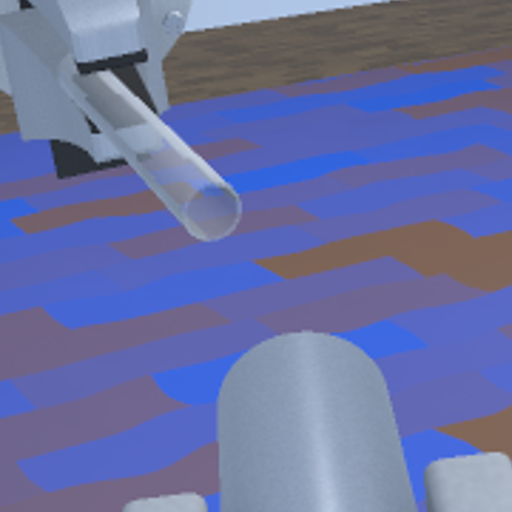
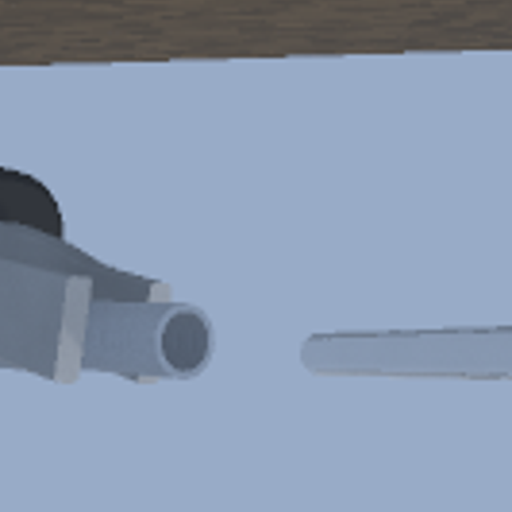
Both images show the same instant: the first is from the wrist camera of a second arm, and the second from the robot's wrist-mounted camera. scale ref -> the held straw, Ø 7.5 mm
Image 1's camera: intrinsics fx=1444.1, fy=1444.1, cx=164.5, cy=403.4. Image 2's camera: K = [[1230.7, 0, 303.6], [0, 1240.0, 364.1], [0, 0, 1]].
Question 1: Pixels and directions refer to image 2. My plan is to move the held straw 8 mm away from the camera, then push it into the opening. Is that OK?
No. Swing the held straw's back end 16 degrees away from the camera, pivoting on its leading end. Then make that move, and guide it straight in.
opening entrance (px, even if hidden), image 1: (302, 407)
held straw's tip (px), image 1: (212, 211)
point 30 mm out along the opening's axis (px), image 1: (283, 270)
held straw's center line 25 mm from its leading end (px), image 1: (159, 157)
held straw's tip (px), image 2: (319, 354)
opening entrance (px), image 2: (185, 341)
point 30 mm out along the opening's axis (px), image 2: (282, 347)
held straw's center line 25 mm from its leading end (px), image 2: (393, 353)
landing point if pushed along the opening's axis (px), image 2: (156, 343)
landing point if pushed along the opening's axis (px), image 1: (221, 412)
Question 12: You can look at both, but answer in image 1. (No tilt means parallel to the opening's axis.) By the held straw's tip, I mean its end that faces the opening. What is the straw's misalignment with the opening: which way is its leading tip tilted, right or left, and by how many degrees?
Right, 16 degrees
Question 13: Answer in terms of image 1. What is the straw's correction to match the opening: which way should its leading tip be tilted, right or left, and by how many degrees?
Left, 16 degrees
